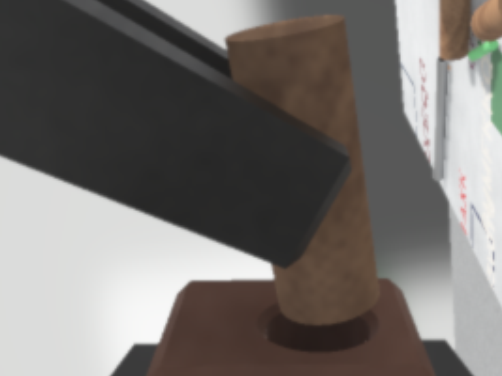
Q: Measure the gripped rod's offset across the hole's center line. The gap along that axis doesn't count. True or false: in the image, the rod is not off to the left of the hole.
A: True

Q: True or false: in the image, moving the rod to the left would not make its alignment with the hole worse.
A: True

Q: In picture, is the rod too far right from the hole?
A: Yes

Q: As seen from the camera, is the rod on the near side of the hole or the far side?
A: far

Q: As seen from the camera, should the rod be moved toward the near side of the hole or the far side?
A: near

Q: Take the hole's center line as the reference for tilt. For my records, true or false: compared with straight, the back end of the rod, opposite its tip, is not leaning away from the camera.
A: True

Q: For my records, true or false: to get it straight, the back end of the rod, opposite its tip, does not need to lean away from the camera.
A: False

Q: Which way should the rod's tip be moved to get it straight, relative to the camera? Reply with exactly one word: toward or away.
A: toward

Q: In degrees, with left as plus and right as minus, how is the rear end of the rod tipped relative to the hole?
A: +9°

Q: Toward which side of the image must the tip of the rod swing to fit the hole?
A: Left

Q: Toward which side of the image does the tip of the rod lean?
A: Right
